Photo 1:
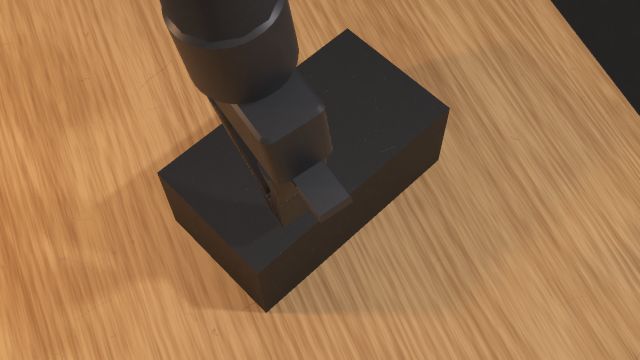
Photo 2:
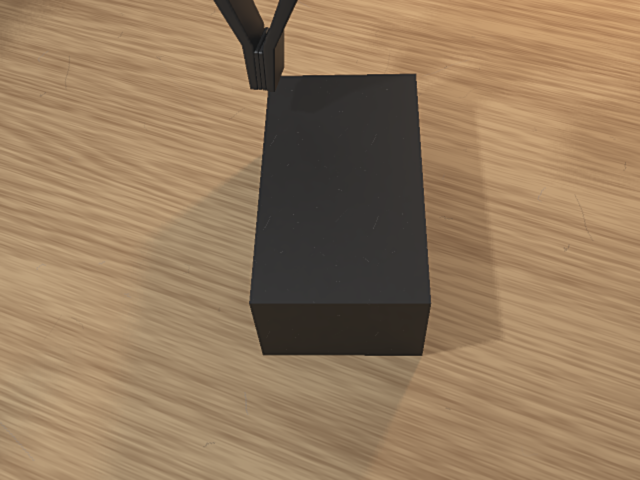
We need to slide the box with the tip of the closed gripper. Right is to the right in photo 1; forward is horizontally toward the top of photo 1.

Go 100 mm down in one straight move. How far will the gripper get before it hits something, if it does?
About 31 mm
